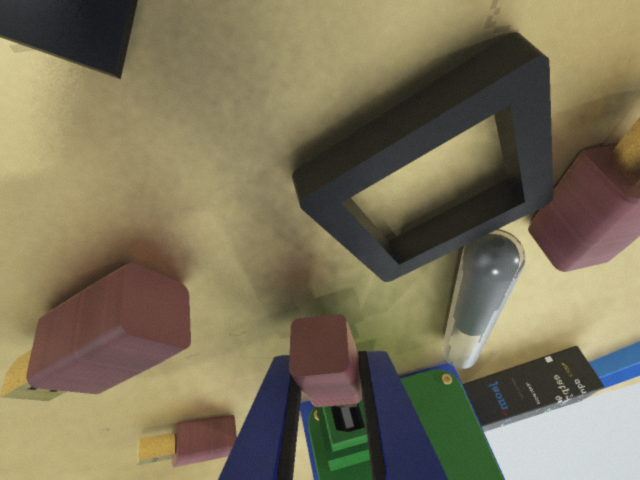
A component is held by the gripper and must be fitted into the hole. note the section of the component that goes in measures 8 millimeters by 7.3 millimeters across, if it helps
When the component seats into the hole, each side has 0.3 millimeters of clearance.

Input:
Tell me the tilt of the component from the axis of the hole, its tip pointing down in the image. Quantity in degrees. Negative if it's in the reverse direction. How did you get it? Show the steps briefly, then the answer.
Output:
Tip at [343, 393]
30 mm back along its center line: [321, 350]
If it were straight, that would be at [344, 358]
The difference has a component of 9.2 px up in the image
At about 4.55 px/mm, that's 9.2 / 4.55 = 2.0 mm
Its back end leans asin(2.0 / 30) = 4° that way, so its tip points down in the image
Answer: 4

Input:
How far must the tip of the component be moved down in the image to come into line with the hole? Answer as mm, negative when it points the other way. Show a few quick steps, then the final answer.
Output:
Tip at [343, 393], hole at [347, 414]
Gap along the axis ≈ 3.6 mm
Pushed straight in, it lands at [343, 396]
Its miss has a component of 18.8 px up in the image
Scale that way ≈ 3.76 px/mm
Offset = 18.8 / 3.76 = 5.0 mm
Answer: 5.0

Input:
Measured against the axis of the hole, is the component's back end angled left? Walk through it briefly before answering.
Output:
Tip at [343, 393]
30 mm back along its center line: [321, 350]
If it were straight, that would be at [344, 358]
The difference has a component of 22.5 px left
At about 4.58 px/mm, that's 22.5 / 4.58 = 4.9 mm
Its back end leans asin(4.9 / 30) = 9° that way, so its tip points right
Answer: yes

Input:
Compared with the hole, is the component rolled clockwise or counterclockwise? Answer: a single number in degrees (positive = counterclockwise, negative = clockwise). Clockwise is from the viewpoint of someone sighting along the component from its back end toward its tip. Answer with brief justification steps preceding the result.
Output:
Across its tip, its midline runs from [330, 394] to [356, 391]
Matched to the hole, that would run from [331, 396] to [355, 389]
So it's rolled about 12° clockwise
Answer: -12
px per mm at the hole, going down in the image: 3.9
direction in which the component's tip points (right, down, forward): [0.20, 0.62, 0.76]
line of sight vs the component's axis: 19°
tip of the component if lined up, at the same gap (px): [347, 412]
